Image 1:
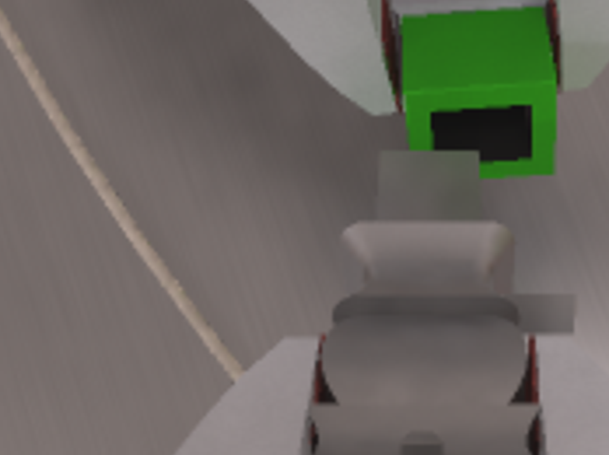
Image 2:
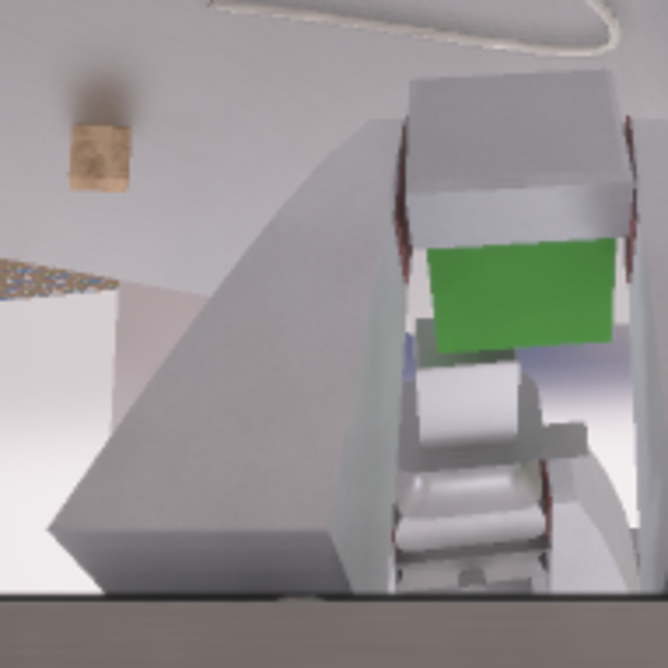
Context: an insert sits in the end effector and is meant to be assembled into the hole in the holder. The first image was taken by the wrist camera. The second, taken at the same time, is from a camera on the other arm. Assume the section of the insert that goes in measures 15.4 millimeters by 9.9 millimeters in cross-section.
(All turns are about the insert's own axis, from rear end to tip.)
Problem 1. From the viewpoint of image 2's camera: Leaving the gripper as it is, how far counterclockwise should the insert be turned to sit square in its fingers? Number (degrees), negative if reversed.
0
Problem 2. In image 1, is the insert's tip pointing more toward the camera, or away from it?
Away
